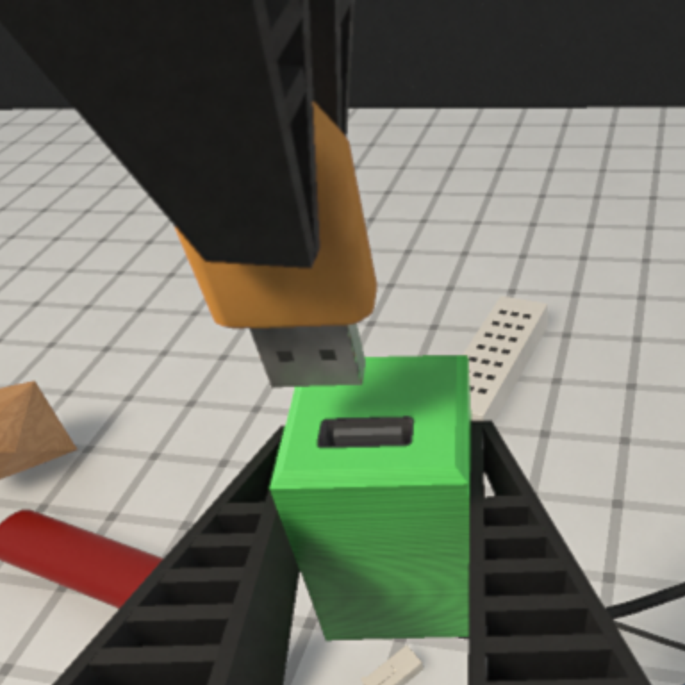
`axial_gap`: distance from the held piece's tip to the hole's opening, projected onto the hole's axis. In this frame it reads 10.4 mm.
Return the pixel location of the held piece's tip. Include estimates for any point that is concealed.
[319, 375]
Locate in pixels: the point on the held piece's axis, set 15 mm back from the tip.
[291, 283]
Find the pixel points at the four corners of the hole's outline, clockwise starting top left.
[323, 420], [412, 417], [410, 444], [318, 447]
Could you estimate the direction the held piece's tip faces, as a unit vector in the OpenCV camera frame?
[0.03, 0.66, 0.75]
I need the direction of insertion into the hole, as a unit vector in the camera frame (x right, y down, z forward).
[0.01, 0.70, 0.72]
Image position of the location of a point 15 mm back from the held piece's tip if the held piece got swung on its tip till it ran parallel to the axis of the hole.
[295, 279]
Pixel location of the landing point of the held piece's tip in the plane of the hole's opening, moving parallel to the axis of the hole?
[333, 430]
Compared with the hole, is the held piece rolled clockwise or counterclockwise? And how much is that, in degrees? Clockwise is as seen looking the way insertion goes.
clockwise, 1°
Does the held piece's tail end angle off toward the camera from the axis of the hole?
yes
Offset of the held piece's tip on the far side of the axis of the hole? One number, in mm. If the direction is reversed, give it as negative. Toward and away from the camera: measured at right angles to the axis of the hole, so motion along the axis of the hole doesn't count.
1.7
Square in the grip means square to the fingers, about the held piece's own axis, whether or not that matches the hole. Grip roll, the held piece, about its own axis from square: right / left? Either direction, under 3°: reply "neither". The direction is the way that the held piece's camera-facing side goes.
right
